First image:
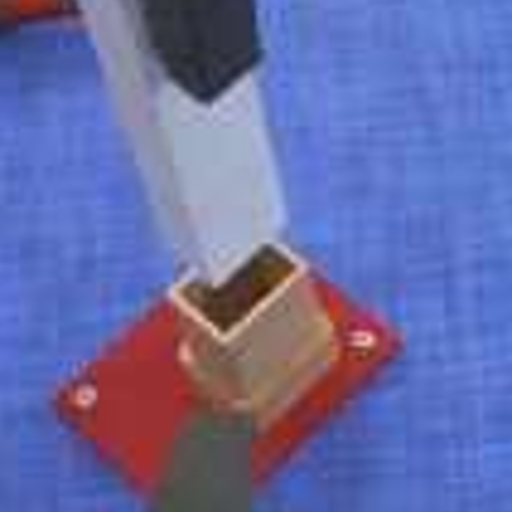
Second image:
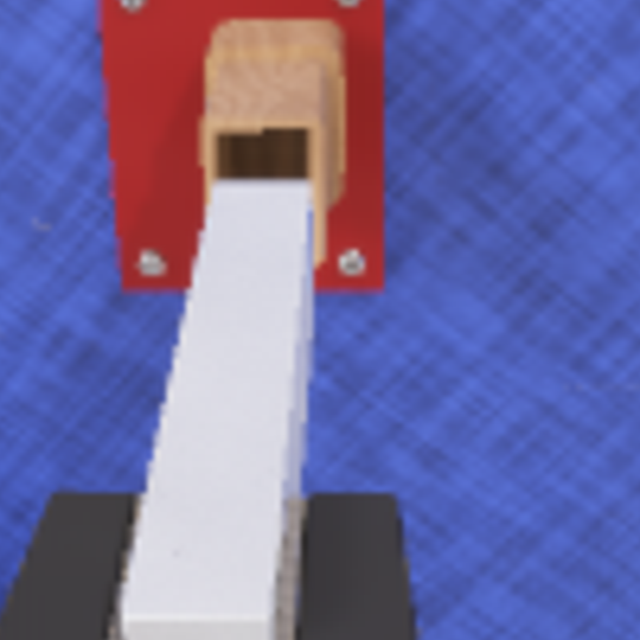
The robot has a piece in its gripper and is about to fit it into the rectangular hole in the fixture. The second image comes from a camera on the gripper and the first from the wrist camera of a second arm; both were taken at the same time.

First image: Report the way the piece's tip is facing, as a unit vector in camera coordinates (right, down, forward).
[0.03, 0.50, 0.87]
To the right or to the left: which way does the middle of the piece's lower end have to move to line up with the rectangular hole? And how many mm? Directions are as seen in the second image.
1 mm left
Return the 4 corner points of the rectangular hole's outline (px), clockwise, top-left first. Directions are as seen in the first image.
[176, 293], [249, 227], [298, 267], [225, 334]
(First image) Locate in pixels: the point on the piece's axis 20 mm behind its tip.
[209, 173]
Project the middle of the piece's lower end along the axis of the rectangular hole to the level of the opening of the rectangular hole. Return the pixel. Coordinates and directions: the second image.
[273, 192]
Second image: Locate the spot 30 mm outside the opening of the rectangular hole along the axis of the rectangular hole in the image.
[246, 299]
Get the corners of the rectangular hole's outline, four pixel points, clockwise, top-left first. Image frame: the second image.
[212, 130], [310, 129], [313, 254], [219, 254]
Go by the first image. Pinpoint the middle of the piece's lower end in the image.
[229, 237]
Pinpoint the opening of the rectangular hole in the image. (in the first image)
[237, 280]
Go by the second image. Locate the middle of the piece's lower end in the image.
[265, 245]
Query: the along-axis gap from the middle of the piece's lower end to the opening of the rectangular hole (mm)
16
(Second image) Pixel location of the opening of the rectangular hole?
[263, 193]
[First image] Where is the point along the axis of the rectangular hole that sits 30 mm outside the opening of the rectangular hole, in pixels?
[210, 189]
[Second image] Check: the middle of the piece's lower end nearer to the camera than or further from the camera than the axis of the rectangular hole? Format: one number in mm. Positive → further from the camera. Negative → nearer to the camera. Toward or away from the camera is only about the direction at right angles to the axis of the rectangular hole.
0
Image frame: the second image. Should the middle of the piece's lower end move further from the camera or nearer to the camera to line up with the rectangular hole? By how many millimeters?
0 mm
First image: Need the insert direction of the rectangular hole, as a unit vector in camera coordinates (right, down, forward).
[0.03, 0.50, 0.87]
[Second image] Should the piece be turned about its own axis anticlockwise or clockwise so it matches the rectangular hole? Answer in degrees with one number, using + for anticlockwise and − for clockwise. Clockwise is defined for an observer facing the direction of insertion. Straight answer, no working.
0
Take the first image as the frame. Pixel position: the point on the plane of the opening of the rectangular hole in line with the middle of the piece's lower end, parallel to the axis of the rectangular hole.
[242, 283]
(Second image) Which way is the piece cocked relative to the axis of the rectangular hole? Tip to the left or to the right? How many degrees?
0 degrees
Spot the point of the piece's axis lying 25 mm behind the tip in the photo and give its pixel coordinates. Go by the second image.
[250, 346]
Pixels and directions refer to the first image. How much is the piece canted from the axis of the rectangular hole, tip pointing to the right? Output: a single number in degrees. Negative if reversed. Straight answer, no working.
0
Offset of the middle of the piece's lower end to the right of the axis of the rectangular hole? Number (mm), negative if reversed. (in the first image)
1
